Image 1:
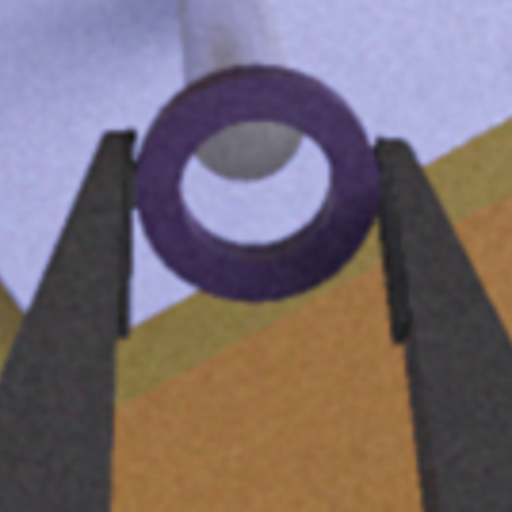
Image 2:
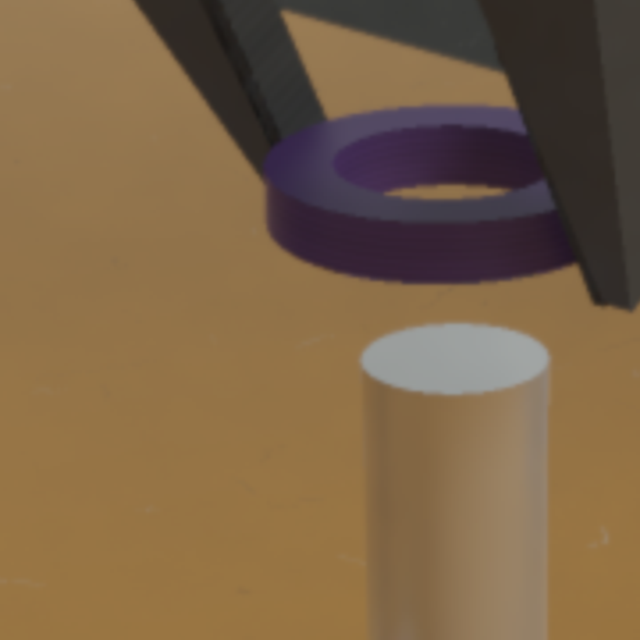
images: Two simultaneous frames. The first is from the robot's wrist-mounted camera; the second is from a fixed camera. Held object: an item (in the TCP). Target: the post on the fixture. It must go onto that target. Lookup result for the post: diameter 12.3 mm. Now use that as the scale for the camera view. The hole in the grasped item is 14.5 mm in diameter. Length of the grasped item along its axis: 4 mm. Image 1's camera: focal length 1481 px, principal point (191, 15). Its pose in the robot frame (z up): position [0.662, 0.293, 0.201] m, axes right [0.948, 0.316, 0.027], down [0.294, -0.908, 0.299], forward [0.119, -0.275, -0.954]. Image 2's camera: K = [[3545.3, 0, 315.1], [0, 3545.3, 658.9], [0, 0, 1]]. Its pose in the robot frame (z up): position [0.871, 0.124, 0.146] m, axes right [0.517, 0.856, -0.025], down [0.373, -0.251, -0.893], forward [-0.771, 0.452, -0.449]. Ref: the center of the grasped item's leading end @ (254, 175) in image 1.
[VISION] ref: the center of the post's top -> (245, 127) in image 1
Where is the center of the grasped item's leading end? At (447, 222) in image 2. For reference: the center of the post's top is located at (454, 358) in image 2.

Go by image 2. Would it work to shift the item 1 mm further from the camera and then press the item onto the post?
Yes. It's already straight, so go ahead.
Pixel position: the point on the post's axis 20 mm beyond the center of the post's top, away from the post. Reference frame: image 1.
(259, 210)
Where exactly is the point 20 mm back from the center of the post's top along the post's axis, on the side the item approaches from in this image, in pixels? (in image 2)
(452, 62)
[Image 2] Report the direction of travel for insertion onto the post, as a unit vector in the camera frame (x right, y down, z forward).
[0.03, 0.89, 0.45]
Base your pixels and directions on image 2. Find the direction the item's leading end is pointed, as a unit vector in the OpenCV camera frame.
[0.03, 0.89, 0.45]
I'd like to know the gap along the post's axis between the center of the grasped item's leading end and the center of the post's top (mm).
10 mm
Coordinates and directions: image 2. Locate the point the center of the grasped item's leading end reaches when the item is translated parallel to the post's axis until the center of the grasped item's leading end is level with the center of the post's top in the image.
(448, 364)
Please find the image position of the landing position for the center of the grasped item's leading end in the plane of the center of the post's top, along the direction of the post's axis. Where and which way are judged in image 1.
(248, 137)
